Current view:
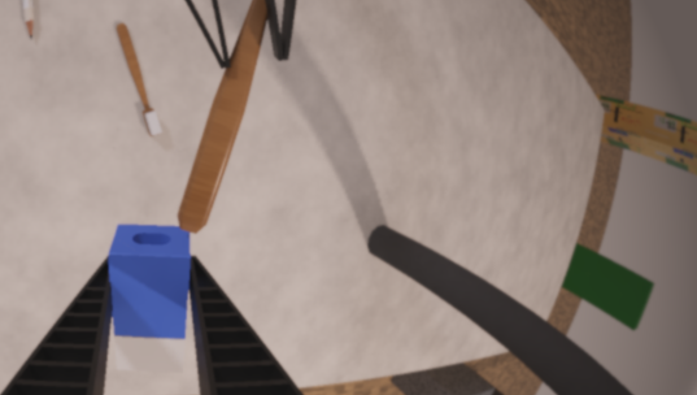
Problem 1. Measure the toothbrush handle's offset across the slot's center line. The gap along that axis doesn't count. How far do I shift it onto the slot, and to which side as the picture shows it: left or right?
12.5 mm to the left

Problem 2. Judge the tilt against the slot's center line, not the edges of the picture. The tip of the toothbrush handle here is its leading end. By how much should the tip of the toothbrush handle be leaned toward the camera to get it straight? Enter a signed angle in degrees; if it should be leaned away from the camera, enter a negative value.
-5°

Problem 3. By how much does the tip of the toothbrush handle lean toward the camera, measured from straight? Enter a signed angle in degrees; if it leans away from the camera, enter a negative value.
5°

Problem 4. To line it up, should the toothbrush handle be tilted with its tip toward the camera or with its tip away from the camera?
Tilt it 5° with its tip away from the camera.

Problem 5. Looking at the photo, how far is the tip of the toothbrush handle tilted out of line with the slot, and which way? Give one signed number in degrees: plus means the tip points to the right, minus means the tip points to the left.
-15°

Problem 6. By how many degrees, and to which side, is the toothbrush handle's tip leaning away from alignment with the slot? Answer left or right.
15 degrees, left
